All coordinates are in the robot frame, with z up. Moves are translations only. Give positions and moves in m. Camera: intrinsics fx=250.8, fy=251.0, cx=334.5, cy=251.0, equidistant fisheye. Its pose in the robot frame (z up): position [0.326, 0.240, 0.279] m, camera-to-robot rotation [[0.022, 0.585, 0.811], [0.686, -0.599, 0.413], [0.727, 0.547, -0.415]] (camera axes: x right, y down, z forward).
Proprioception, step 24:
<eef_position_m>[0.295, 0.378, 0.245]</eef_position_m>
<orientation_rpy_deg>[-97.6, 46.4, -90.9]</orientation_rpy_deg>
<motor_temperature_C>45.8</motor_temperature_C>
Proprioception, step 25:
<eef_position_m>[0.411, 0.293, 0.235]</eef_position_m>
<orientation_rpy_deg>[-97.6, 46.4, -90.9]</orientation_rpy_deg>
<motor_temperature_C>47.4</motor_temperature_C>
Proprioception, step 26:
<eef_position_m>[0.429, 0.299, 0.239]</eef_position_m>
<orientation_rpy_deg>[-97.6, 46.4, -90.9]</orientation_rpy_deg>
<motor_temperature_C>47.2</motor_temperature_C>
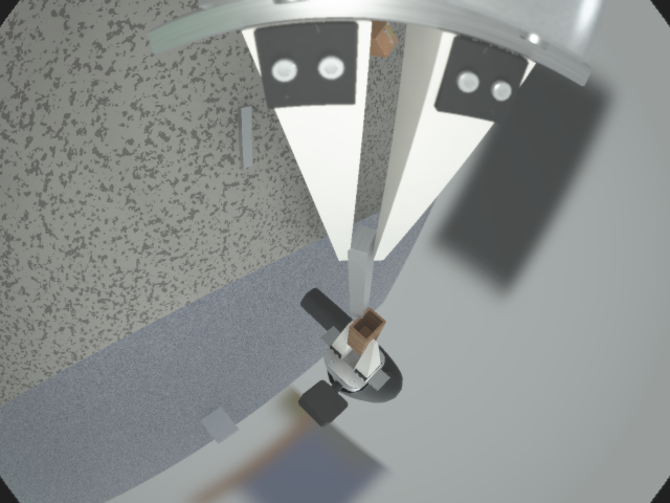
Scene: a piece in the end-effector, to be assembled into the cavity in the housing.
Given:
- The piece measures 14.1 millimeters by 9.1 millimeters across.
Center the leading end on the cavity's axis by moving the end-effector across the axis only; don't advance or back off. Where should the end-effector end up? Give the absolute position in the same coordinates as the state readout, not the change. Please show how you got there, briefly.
Now at [0.429, 0.299, 0.239]
Move by [0.000, -0.003, 0.011]
x: 0.429 + 0.000 = 0.429
y: 0.299 - 0.003 = 0.296
z: 0.239 + 0.011 = 0.250
Final answer: [0.429, 0.296, 0.250]
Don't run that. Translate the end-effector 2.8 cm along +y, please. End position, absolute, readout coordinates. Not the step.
[0.429, 0.327, 0.239]
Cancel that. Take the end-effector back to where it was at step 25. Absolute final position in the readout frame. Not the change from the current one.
[0.411, 0.293, 0.235]
